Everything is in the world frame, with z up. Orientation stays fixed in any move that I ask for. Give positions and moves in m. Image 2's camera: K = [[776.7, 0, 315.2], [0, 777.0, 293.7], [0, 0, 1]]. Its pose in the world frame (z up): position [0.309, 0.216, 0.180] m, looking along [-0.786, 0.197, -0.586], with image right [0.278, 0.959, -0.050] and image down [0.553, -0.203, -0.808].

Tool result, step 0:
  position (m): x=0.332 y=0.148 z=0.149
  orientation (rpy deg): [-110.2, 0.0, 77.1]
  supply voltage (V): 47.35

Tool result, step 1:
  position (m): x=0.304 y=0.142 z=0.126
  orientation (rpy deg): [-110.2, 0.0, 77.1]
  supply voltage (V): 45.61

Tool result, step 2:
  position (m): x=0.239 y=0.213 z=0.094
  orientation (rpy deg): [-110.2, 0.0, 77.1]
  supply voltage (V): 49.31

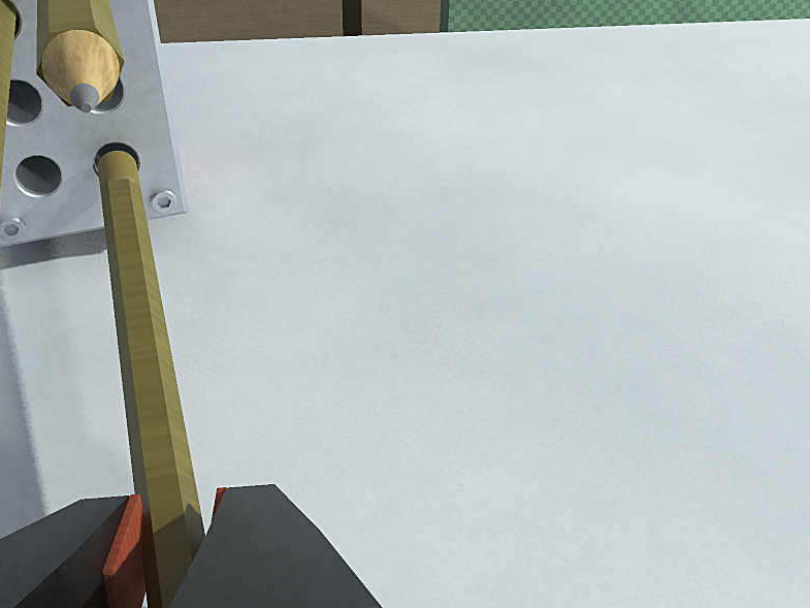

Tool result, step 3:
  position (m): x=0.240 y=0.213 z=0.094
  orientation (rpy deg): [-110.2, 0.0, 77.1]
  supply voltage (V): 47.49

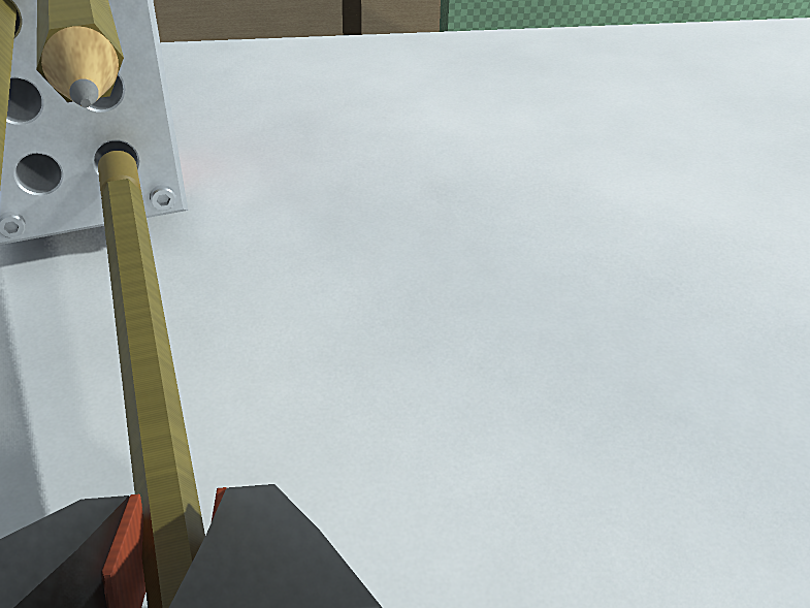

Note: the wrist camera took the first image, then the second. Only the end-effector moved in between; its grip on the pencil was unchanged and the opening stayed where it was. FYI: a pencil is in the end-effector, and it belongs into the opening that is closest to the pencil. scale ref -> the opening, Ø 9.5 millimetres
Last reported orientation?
[-110.2, 0.0, 77.1]

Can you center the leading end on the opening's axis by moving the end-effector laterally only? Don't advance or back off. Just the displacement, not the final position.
x=0.000 y=0.000 z=0.000

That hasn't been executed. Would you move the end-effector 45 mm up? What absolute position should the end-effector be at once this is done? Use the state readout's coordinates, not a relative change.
x=0.240 y=0.213 z=0.139

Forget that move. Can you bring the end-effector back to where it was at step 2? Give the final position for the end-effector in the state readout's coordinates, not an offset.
x=0.239 y=0.213 z=0.094
